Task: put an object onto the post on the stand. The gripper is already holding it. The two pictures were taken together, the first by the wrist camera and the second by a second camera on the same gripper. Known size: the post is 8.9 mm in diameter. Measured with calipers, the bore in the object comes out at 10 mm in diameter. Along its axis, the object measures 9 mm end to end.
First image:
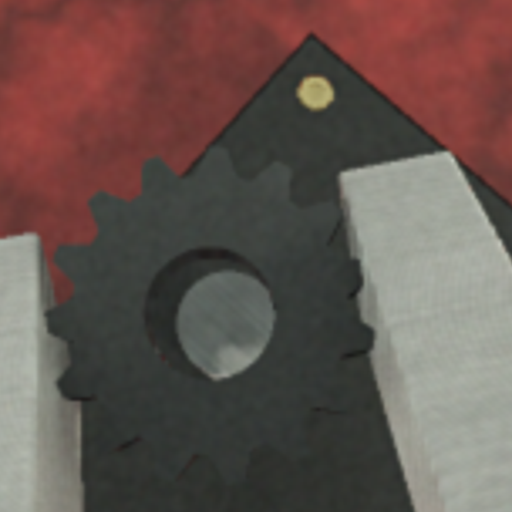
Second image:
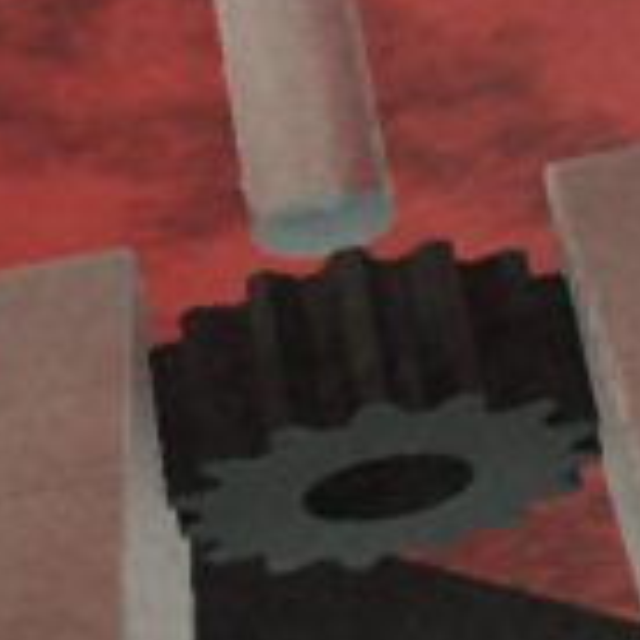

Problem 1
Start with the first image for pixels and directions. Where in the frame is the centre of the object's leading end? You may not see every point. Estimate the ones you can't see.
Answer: [213, 320]
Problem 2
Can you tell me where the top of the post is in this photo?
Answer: [228, 323]
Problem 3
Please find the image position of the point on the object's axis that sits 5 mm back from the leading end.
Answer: [211, 316]
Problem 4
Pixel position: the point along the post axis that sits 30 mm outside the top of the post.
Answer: [216, 296]
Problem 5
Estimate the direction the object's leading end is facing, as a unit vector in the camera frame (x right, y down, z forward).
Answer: [0.02, 0.24, 0.97]
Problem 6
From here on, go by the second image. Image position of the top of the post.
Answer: [324, 224]
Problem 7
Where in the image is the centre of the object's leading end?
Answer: [362, 341]
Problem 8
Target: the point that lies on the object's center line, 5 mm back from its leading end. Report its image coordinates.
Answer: [376, 420]
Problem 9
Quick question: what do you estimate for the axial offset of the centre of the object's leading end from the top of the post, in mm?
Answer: 8.0 mm
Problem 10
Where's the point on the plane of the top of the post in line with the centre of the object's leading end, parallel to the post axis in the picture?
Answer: [340, 220]
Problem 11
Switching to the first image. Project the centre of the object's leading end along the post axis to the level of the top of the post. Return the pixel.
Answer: [216, 326]
